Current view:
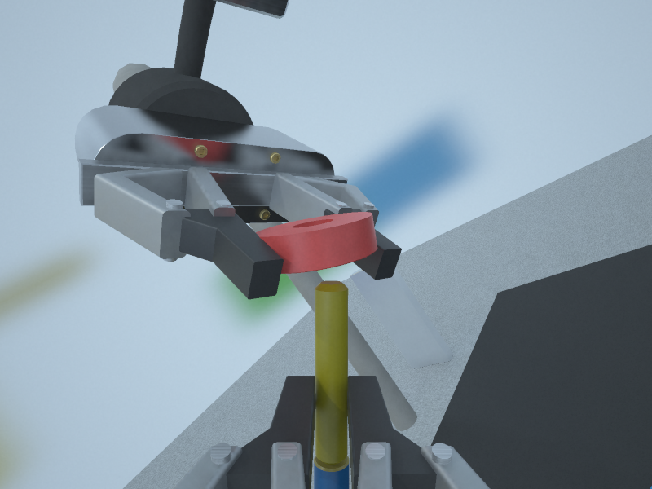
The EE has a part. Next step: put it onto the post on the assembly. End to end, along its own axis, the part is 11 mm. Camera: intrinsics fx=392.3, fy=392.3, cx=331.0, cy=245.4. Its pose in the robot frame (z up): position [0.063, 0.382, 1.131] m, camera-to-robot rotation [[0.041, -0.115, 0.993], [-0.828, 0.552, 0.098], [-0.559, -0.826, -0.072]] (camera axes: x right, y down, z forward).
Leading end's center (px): (319, 256)
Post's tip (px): (331, 282)
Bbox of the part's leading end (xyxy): [260, 243, 377, 274]
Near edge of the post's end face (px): (331, 284)
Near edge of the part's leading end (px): (318, 270)
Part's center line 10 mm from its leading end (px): (313, 227)
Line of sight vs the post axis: 79°
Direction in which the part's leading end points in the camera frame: [0.17, 0.97, 0.17]
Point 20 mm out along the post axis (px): (331, 217)
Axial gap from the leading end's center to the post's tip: 7 mm
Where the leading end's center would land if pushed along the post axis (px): (319, 277)
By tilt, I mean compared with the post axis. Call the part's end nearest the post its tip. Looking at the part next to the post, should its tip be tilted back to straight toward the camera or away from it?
Its tip should be tilted back toward the camera.
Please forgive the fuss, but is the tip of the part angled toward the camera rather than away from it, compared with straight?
No
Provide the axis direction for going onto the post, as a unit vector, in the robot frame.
[-0.02, 0.56, -0.83]
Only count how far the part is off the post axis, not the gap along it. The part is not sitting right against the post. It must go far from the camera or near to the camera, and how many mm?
Near to the camera, by 8 mm.
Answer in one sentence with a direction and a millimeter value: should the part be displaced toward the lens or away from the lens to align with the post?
It should be displaced 8 mm toward the lens.
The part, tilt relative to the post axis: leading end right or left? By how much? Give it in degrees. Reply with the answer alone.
Right, 10°
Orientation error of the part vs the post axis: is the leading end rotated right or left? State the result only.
Right
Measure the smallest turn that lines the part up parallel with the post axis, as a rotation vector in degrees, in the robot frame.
[10, 4, 3]
